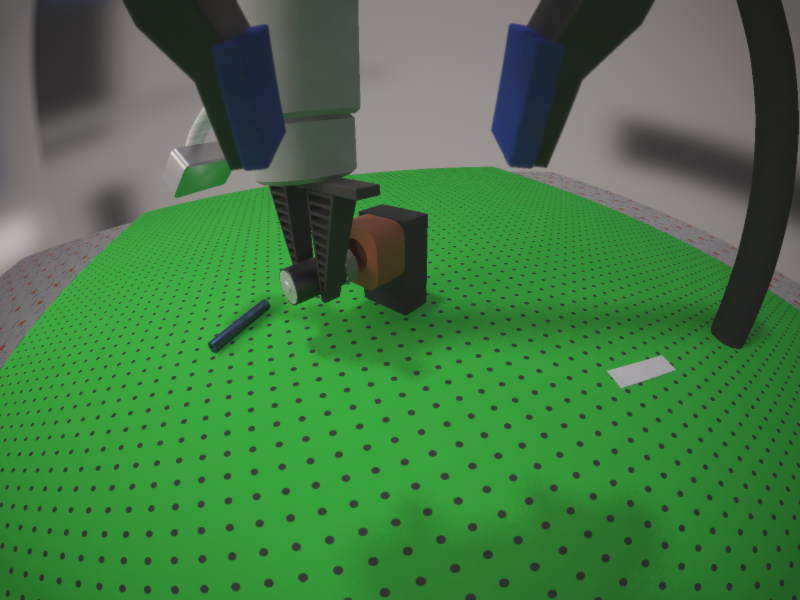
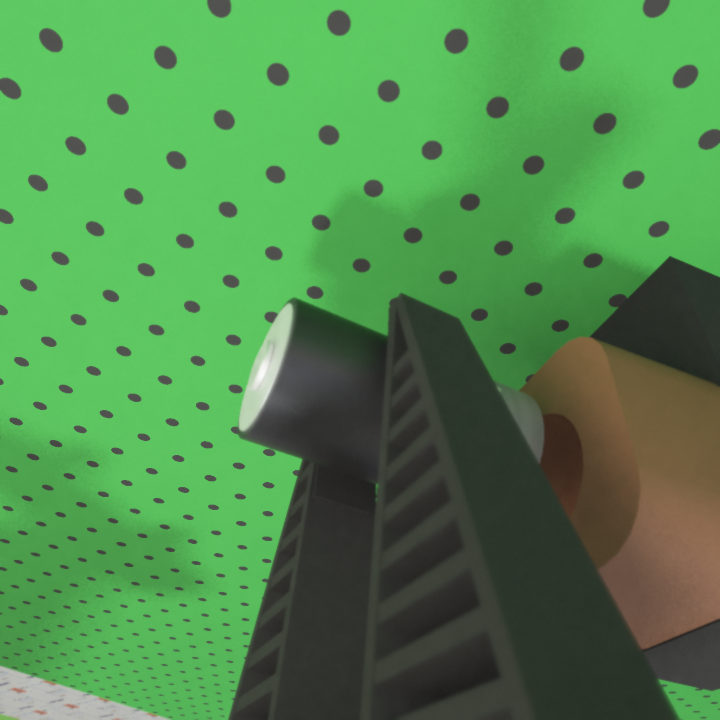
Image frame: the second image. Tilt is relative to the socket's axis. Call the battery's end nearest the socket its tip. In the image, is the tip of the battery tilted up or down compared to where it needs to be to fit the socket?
down
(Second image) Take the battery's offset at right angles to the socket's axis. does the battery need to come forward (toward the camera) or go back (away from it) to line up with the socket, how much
forward, 3.2 mm
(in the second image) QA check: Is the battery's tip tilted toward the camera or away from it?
The tip is tilted 4° away from the camera.
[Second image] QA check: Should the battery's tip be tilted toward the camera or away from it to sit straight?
The tip should be tilted 4° toward the camera.
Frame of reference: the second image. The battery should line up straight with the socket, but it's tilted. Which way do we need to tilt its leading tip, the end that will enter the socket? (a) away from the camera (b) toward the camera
b
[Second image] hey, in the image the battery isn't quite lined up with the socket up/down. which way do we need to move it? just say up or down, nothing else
down
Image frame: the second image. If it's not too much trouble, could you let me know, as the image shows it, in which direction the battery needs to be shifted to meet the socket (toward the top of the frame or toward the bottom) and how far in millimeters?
Toward the bottom of the frame, 2.7 mm
